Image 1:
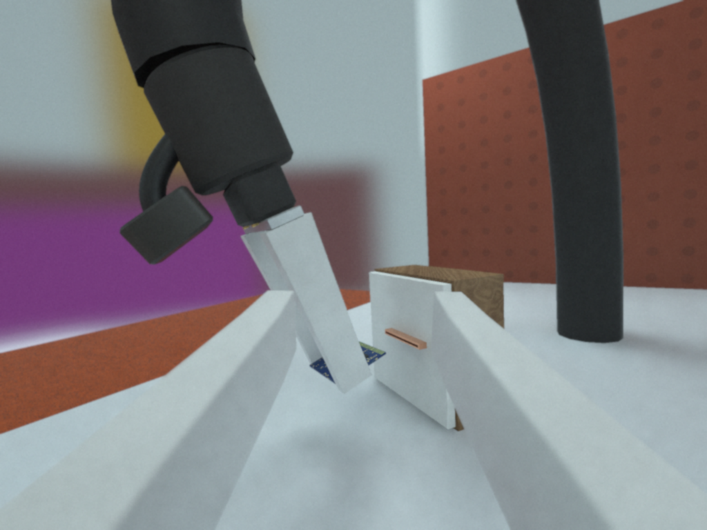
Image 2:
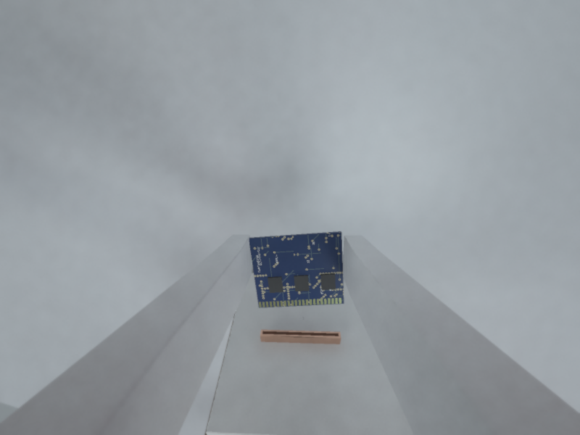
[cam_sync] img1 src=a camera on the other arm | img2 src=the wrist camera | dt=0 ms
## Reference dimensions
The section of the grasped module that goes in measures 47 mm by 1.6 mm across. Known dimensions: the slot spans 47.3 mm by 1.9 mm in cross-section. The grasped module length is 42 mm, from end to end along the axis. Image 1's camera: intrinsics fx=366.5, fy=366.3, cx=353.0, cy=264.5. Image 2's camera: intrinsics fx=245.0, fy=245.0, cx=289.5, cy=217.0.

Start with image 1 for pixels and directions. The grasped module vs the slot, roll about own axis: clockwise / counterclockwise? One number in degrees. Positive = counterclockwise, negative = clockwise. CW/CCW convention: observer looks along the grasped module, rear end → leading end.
1

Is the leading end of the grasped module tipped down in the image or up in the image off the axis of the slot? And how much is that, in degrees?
19° up

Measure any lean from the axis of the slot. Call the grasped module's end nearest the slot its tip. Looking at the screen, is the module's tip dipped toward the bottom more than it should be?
No
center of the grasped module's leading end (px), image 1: (368, 345)
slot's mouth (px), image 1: (400, 338)
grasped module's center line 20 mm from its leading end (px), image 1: (347, 359)
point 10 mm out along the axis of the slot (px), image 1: (389, 340)
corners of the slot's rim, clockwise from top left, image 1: (385, 330), (417, 345), (417, 347), (385, 333)
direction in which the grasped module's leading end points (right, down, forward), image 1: [0.80, -0.40, 0.45]
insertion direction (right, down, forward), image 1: [0.90, -0.09, 0.42]
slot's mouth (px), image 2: (300, 333)
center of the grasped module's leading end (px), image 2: (300, 305)
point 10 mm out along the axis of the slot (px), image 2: (300, 324)
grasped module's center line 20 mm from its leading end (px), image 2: (298, 273)
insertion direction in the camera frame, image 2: [0.01, 0.82, 0.58]
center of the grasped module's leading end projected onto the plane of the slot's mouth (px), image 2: (300, 333)
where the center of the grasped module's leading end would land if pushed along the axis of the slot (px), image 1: (400, 338)

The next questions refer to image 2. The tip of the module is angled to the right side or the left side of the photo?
It is angled to the right side.
